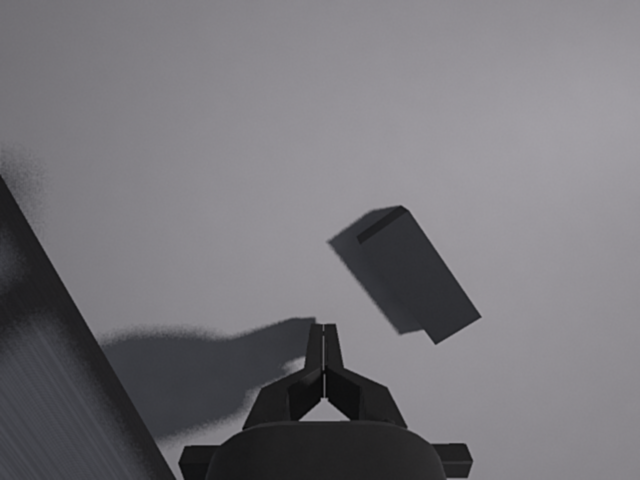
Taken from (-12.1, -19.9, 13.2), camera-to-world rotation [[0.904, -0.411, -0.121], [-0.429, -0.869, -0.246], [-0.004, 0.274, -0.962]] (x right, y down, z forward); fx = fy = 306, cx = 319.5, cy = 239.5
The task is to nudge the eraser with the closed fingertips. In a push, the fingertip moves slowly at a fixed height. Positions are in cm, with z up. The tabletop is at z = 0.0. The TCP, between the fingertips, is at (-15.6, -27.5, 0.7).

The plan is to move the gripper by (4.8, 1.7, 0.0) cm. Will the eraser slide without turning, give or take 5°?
No

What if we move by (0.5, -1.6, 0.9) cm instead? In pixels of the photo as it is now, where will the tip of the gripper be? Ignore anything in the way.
(348, 375)
